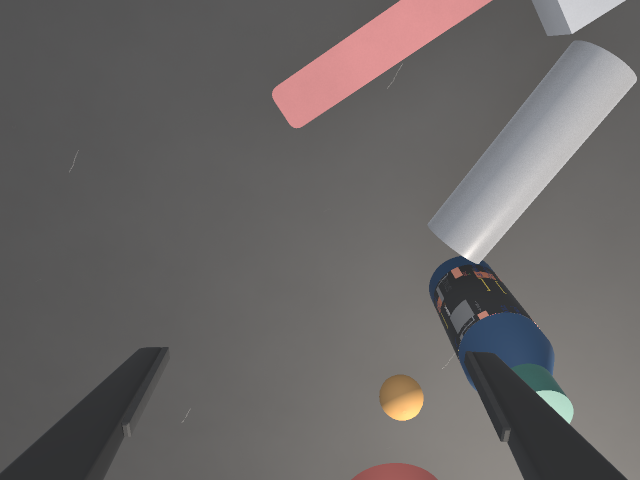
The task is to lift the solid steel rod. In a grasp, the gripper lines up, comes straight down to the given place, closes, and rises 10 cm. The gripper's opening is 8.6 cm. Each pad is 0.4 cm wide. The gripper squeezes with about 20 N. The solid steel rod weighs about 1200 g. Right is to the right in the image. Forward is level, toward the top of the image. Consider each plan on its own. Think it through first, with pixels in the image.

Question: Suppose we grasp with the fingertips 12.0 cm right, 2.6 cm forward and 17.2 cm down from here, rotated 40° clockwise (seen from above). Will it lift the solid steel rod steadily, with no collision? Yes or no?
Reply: Open fingertips: (468, 106) and (562, 197)
Their height above the table: 1.0 cm
Way in: clear.
The fingers overlap it by 3.0 cm from their tips.
Width at the pads: 4.0 cm
Once gripped, the pads press on it about 5° from head-on.
Weight: about 1200 g
Center of mass: (523, 158), 0.1 cm horizontally from the middle of where it's gripped
The pads can hold that.
Answer: Yes

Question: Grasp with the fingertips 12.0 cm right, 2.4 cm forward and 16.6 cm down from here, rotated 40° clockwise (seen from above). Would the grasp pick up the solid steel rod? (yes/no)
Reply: Open fingertips: (470, 110) and (566, 203)
Their height above the table: 1.6 cm
Way in: clear.
The fingers overlap it by 2.4 cm from their tips.
Width at the pads: 4.0 cm
Once gripped, the pads press on it about 5° from head-on.
Weight: about 1200 g
Center of mass: (523, 158), 0.1 cm horizontally from the middle of where it's gripped
The pads can hold that.
Answer: yes

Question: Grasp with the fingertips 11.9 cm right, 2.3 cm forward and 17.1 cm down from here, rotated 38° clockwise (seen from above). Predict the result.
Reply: Open fingertips: (465, 113) and (563, 201)
Their height above the table: 1.2 cm
Way in: clear.
The fingers overlap it by 2.8 cm from their tips.
Width at the pads: 3.9 cm
Once gripped, the pads press on it about 5° from head-on.
Weight: about 1200 g
Center of mass: (523, 158), 0.3 cm horizontally from the middle of where it's gripped
The pads can hold that.
Answer: It's held firmly, and lifts cleanly.
